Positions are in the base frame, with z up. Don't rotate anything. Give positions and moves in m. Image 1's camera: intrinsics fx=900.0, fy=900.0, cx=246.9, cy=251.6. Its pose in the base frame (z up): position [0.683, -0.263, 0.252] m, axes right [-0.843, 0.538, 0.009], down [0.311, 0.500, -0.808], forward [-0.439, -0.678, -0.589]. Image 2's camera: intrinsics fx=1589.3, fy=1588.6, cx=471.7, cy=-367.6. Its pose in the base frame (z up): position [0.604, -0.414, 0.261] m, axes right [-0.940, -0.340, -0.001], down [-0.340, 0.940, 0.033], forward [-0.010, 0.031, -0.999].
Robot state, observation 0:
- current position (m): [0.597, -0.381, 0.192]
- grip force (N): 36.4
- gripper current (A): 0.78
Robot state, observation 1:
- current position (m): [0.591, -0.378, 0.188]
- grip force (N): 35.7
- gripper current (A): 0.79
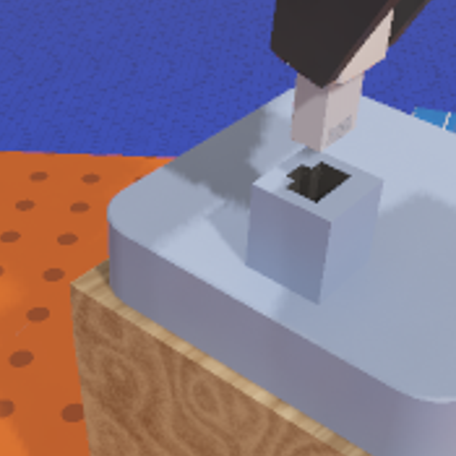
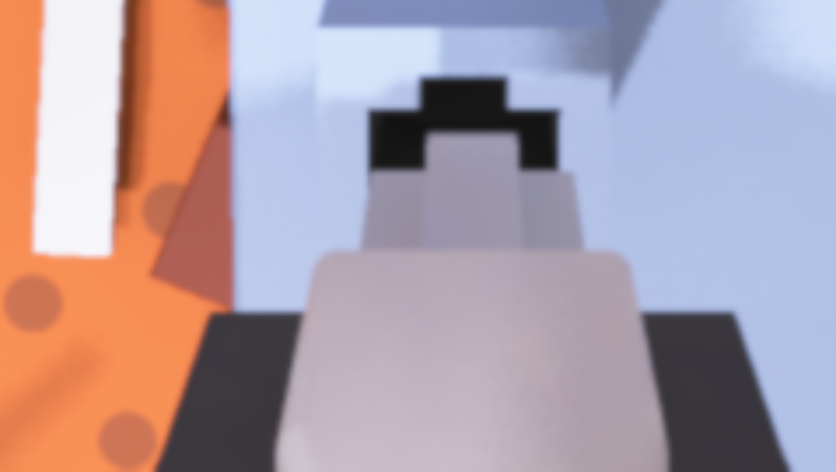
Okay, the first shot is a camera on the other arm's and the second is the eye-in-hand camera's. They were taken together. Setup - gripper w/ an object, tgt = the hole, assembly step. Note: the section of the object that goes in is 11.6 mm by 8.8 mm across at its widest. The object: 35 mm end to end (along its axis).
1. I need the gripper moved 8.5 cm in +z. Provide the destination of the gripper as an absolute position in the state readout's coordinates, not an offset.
[0.591, -0.378, 0.273]
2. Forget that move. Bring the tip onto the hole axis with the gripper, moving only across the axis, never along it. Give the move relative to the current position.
[0.000, 0.001, 0.000]
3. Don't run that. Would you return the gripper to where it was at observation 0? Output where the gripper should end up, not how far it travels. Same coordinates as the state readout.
[0.597, -0.381, 0.192]
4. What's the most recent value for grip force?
35.7 N
